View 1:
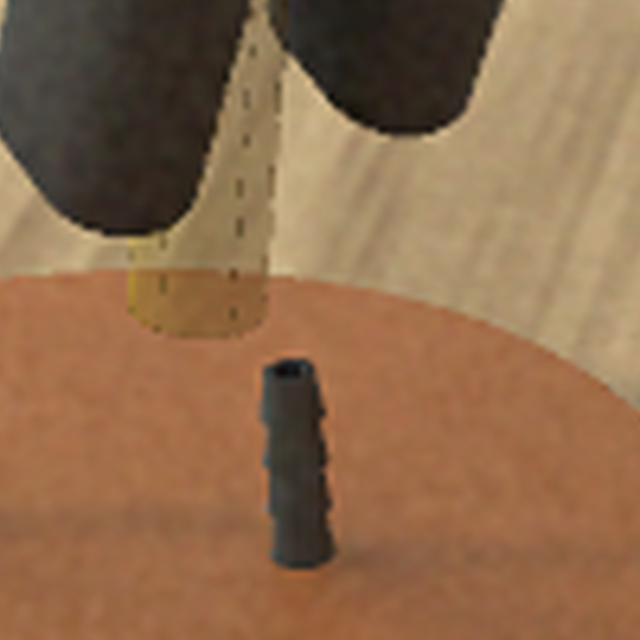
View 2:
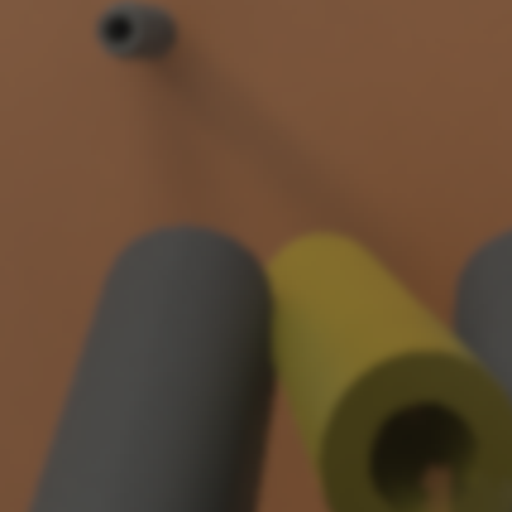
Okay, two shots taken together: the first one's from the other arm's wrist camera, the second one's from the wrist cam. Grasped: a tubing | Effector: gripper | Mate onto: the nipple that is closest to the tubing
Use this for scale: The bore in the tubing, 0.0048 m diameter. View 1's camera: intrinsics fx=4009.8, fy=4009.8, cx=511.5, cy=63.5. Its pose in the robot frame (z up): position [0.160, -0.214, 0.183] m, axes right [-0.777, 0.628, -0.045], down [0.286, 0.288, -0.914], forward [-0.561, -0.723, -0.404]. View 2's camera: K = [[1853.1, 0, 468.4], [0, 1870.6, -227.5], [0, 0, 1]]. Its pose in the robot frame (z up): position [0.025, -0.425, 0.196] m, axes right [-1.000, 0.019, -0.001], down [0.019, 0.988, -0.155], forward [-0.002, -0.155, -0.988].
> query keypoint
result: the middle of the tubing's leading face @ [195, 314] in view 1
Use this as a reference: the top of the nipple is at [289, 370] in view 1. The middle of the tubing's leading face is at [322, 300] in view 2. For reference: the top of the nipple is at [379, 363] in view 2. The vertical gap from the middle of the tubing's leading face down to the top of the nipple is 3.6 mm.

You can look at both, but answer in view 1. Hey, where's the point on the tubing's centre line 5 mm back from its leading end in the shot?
[200, 242]
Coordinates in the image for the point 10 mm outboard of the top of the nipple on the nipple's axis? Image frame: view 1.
[278, 232]
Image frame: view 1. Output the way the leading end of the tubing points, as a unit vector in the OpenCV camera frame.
[-0.09, 0.94, 0.32]
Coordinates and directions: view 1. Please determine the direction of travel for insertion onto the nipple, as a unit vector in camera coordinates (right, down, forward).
[0.05, 0.91, 0.40]
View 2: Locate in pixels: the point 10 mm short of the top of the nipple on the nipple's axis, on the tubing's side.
[371, 388]
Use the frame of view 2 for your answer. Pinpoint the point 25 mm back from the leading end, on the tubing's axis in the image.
[360, 359]
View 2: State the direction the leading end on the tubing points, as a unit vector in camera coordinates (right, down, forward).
[-0.16, 0.14, 0.98]
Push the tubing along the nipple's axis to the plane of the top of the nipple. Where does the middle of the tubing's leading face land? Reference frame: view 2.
[326, 293]
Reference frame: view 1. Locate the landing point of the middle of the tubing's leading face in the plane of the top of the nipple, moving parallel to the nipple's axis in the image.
[200, 363]
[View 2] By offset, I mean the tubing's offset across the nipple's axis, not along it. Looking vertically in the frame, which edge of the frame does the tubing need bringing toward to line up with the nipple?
The bottom edge
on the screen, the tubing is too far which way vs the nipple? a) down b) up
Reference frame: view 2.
b
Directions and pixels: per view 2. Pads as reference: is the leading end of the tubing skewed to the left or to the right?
left
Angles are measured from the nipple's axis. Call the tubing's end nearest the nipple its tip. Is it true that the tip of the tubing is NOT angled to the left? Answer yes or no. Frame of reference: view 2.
no
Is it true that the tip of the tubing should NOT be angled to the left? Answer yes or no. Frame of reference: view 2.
yes
